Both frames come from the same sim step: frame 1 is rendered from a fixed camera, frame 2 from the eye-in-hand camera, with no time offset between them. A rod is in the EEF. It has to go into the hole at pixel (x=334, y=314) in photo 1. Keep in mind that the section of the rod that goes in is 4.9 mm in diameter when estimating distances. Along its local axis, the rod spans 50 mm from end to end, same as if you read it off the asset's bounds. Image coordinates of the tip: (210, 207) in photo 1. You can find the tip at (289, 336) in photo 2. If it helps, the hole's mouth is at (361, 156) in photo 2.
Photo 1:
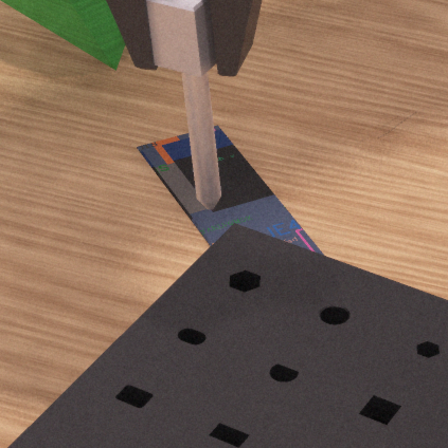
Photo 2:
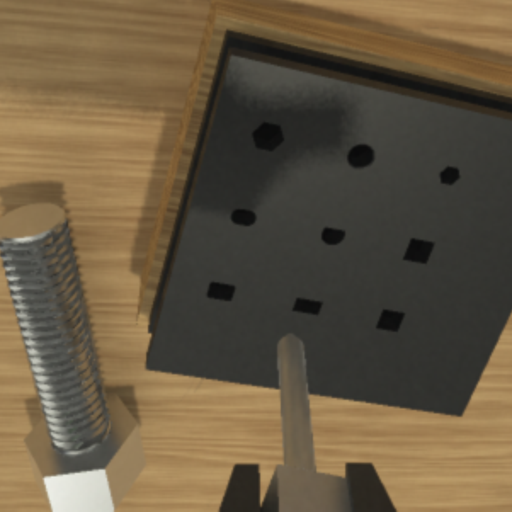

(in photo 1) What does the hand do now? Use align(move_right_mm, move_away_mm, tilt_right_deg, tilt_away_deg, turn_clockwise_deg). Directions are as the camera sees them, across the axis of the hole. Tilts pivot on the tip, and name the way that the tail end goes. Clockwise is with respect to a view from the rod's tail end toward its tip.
align(25.8, 12.3, 5, -1, 0)
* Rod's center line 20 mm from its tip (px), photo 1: (200, 124)
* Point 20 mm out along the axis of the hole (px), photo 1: (336, 241)
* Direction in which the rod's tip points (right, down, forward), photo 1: [0.04, 0.82, 0.57]
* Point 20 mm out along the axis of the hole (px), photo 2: (382, 199)
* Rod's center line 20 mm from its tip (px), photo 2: (296, 417)
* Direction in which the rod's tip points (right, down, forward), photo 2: [-0.01, -0.37, 0.93]
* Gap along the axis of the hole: 38.1 mm
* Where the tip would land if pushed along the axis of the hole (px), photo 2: (268, 229)
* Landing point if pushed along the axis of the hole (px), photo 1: (213, 352)
